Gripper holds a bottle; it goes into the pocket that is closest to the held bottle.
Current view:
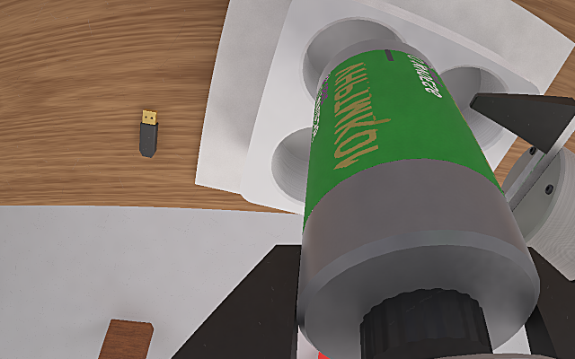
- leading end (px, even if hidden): (379, 95)
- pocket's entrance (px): (357, 71)
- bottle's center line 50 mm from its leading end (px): (390, 149)
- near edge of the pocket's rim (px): (342, 22)
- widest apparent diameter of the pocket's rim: 109 px
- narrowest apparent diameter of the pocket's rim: 98 px
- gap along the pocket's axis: 42.4 mm
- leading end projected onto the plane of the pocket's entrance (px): (370, 69)
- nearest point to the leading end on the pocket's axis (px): (363, 99)
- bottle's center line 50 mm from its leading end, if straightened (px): (394, 145)
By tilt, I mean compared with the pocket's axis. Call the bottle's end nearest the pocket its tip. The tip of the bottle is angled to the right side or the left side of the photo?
It is angled to the right side.
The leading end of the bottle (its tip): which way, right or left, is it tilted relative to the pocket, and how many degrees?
Right, 2°
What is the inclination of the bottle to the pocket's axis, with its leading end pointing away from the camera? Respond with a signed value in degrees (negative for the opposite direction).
-1
